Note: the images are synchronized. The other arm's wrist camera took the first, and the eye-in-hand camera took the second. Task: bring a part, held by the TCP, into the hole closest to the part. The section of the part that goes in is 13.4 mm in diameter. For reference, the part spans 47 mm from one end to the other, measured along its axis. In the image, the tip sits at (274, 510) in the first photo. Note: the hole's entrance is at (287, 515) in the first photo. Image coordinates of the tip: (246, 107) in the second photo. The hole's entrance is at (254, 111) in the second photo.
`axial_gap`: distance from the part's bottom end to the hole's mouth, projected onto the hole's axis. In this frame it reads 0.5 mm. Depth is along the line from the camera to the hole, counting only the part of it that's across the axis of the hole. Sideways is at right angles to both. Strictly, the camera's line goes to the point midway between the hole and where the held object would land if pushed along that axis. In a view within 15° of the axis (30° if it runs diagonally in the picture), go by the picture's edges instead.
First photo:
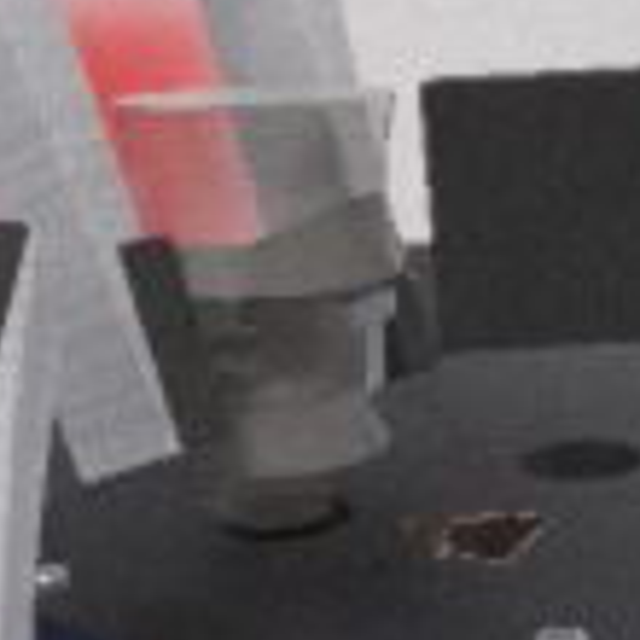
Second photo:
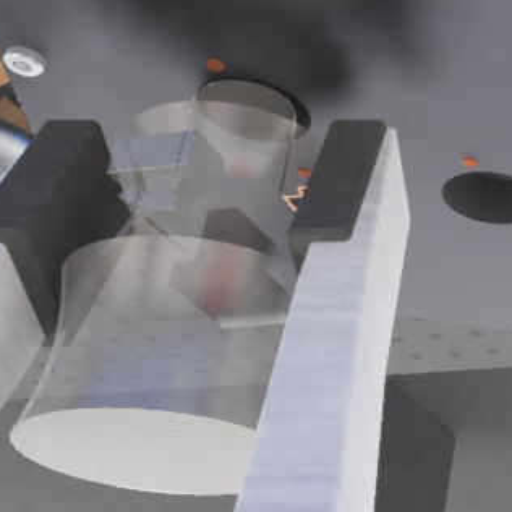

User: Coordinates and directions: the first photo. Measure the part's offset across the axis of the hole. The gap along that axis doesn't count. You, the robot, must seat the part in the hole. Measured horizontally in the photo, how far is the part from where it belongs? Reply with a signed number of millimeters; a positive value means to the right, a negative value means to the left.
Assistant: -1.4 mm
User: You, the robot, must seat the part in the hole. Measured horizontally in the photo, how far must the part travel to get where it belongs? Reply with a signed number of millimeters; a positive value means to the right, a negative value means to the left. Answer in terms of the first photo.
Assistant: +1.4 mm
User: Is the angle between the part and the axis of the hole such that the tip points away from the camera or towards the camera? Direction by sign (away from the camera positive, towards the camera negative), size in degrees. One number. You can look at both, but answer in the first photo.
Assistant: -1
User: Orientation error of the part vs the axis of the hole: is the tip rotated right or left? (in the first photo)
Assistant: Left
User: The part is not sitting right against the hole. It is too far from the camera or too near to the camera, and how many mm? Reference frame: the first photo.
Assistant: Too far from the camera, by 0.7 mm.
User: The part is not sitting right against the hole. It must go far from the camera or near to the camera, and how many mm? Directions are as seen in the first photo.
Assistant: Near to the camera, by 0.7 mm.
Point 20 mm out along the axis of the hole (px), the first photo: (269, 344)
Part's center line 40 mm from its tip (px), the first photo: (257, 159)
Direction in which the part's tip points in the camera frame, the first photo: [0.04, 0.99, 0.15]
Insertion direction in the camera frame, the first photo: [0.09, 0.98, 0.17]
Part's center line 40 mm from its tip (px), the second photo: (178, 394)
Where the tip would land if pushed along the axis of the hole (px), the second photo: (247, 104)
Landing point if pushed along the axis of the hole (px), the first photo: (274, 515)
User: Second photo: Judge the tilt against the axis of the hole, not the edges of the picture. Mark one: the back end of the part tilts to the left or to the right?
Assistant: right
